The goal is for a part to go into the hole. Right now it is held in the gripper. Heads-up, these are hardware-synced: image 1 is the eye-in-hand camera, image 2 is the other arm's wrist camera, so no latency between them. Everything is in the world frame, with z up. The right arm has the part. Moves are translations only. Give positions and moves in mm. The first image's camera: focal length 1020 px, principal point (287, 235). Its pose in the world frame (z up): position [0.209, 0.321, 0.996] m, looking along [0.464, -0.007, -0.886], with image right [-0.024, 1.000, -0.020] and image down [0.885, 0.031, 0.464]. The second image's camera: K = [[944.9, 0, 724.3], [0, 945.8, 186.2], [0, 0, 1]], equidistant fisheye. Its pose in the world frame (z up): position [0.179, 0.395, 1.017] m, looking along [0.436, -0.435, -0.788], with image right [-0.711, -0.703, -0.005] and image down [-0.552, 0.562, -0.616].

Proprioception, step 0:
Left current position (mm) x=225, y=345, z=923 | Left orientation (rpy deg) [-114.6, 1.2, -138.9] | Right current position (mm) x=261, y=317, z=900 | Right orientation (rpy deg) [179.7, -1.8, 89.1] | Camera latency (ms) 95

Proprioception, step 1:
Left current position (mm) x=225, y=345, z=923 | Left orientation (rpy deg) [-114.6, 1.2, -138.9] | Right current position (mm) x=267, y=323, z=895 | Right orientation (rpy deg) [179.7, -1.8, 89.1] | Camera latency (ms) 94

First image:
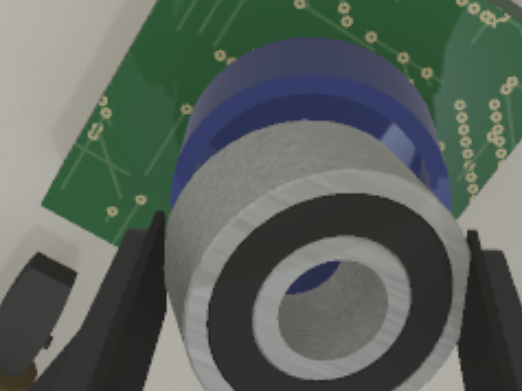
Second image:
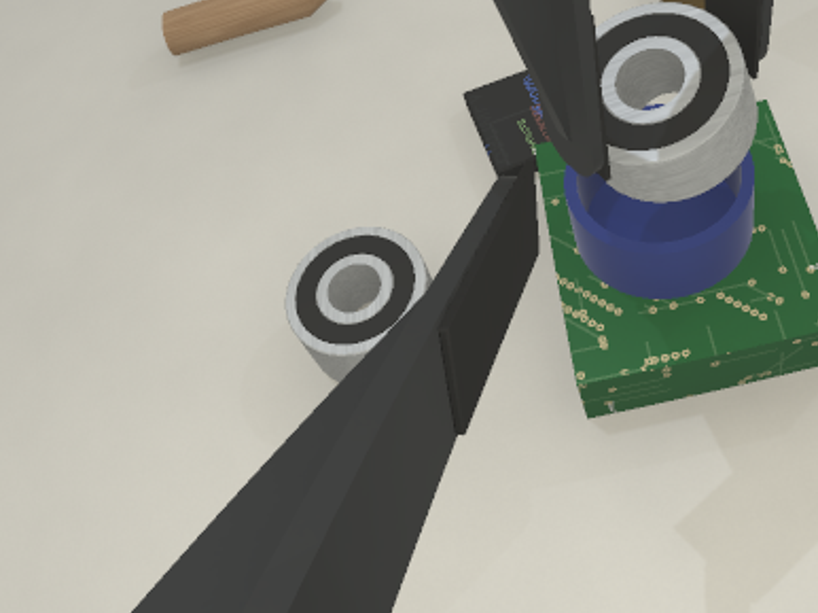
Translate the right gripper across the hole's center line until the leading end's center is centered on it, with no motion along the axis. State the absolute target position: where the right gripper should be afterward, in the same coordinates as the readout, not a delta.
x=270, y=325, z=895
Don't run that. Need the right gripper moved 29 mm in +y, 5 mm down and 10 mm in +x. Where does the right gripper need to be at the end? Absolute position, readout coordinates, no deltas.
x=277, y=352, z=890
